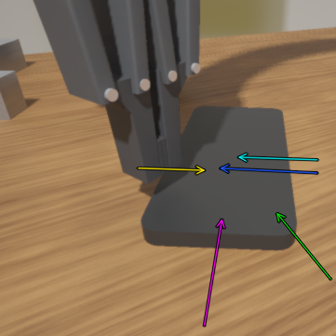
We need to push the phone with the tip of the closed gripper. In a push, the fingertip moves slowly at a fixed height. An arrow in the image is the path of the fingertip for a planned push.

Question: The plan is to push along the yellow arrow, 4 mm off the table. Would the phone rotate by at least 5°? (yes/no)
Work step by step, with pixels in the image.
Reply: The push goes from (138, 168) to (203, 170).
In the image, it goes mostly right.
The center of mass is at (231, 156).
The push's line passes below the center of mass.
Pushing right, below the center of mass, turns it counterclockwise.
Answer: yes
